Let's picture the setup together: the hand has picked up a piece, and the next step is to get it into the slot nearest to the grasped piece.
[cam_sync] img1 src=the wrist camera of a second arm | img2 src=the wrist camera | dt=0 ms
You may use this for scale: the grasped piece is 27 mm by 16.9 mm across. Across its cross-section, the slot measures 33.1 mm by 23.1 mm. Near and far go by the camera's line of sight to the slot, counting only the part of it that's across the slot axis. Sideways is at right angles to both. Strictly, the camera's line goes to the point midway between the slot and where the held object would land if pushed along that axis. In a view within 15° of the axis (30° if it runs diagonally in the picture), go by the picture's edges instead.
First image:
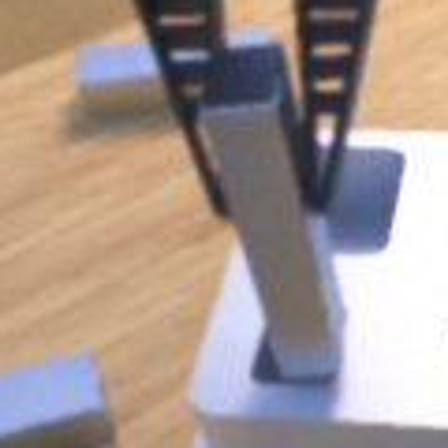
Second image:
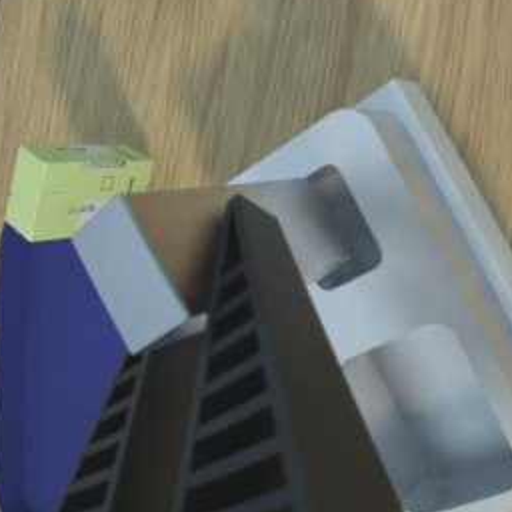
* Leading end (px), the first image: (315, 342)
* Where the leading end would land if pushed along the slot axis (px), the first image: (316, 348)
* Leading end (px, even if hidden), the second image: (309, 230)

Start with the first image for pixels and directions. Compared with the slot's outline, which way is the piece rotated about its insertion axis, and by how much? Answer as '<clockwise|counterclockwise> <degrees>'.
counterclockwise 8.0

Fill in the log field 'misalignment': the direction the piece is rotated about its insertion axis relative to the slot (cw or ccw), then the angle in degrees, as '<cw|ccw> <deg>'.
ccw 8.0
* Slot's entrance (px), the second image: (328, 228)
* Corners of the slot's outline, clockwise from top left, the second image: (274, 196), (334, 159), (387, 262), (322, 295)

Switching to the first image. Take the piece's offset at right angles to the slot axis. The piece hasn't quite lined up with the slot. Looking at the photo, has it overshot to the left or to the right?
It has overshot to the right.

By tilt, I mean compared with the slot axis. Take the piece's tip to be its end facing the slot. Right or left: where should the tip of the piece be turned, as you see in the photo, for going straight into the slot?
left

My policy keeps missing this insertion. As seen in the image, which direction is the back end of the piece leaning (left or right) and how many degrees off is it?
Left, 3.7 degrees
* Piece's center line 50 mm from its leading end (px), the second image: (211, 256)

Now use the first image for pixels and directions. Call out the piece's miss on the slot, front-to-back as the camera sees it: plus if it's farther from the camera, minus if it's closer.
-3 mm

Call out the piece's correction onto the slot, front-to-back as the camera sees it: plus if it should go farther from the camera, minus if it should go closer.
+3 mm

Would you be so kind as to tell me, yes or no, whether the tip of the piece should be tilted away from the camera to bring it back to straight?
Yes

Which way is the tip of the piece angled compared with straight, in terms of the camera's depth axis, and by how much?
Toward the camera, 2.3°
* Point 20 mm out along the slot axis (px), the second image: (292, 239)
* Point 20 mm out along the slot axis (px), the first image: (289, 285)
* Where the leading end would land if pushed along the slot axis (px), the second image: (313, 229)
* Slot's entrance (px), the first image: (300, 342)
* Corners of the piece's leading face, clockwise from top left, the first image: (288, 314), (345, 308), (343, 372), (283, 378)
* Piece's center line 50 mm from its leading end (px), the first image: (271, 185)
